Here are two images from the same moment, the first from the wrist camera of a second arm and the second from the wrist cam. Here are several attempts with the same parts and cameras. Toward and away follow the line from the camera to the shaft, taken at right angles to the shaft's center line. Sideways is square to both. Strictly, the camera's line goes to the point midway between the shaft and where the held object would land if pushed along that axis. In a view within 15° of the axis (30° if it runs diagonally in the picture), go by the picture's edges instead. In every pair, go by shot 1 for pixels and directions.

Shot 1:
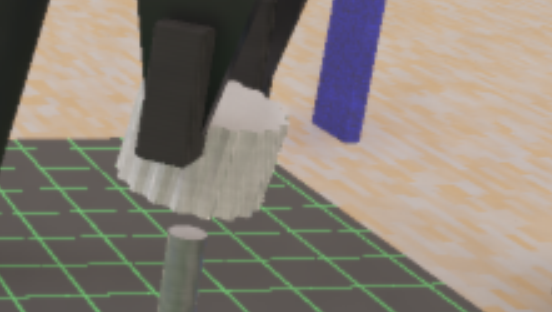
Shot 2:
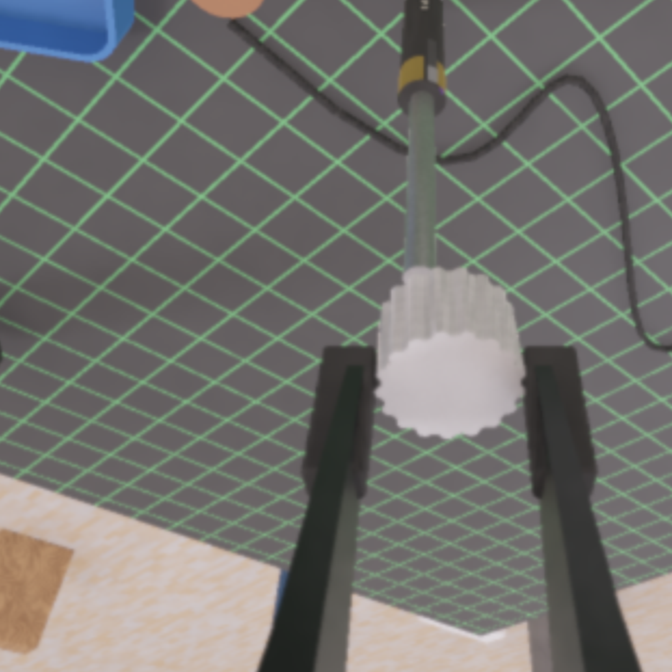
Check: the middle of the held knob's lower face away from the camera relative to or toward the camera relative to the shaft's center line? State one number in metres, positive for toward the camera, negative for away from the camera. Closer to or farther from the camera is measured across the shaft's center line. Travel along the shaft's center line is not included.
0.0051
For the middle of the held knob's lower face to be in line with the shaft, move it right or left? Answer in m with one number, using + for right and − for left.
0.0012
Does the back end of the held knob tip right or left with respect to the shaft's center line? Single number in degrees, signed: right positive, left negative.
8.6

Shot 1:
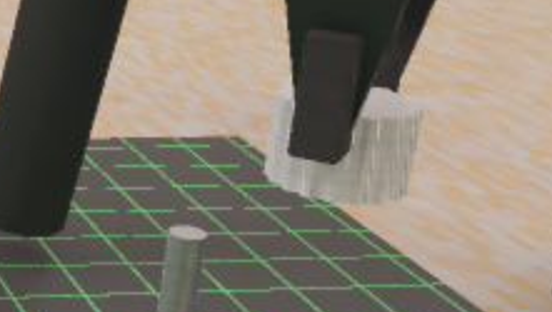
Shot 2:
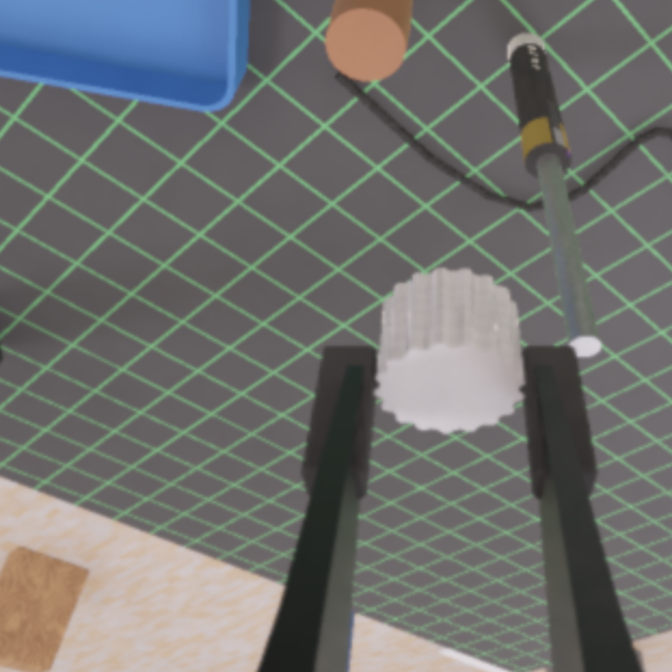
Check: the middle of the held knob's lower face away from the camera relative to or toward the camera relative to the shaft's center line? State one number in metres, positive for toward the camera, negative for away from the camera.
-0.0237
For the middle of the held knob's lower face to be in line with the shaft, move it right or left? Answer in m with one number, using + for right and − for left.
-0.0241
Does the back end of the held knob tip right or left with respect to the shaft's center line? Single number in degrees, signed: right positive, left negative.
0.0
